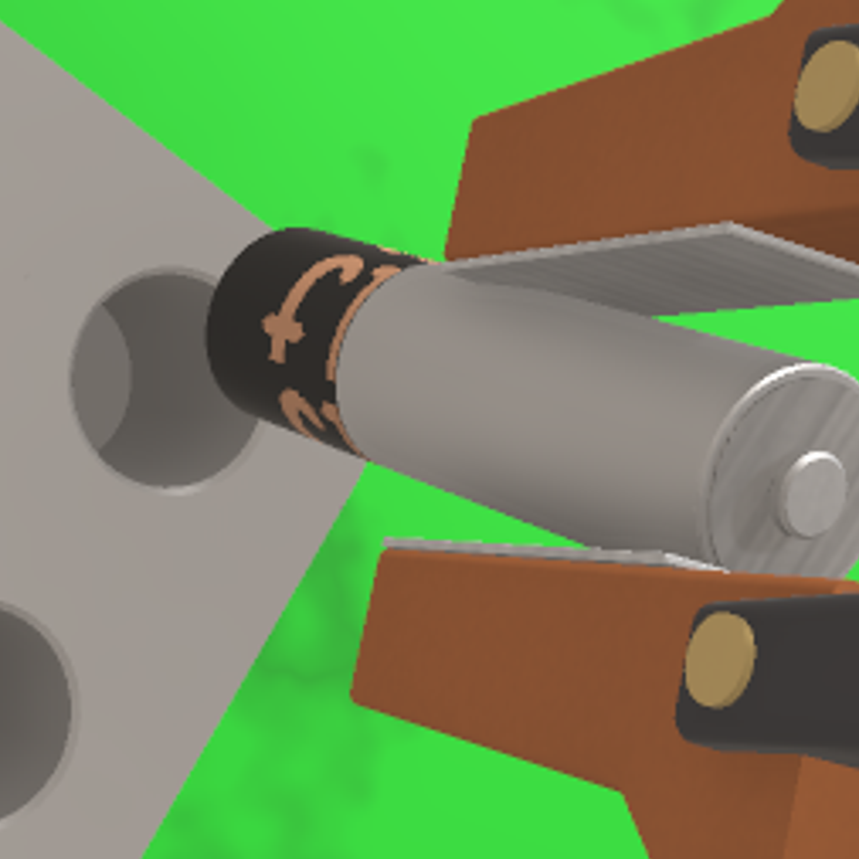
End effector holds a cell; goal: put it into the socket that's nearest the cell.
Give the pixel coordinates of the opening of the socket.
(173, 381)

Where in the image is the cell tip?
(286, 323)

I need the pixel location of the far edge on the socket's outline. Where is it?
(268, 381)

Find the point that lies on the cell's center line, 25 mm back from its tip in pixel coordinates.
(508, 396)

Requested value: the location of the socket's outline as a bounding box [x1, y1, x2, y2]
[75, 273, 268, 488]

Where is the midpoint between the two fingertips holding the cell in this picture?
(493, 427)

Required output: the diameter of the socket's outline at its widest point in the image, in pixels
214

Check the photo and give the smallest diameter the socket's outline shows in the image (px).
193

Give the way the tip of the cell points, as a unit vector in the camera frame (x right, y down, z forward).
[-0.45, -0.18, 0.88]

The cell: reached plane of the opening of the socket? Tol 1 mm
no

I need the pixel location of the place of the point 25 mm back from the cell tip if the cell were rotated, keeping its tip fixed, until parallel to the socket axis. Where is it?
(476, 320)

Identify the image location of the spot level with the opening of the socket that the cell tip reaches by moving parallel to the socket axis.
(185, 325)

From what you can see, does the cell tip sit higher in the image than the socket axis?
yes

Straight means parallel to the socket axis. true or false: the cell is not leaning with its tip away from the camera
true

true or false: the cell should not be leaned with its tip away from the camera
false

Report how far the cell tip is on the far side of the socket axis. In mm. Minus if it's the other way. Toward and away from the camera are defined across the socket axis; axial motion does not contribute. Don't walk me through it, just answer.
1.0

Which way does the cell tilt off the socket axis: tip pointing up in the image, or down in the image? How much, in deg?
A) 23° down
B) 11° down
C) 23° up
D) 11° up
D

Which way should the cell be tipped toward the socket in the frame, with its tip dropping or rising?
dropping

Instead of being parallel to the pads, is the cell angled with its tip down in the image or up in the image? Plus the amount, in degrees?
11° up

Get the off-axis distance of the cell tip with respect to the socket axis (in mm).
4.5
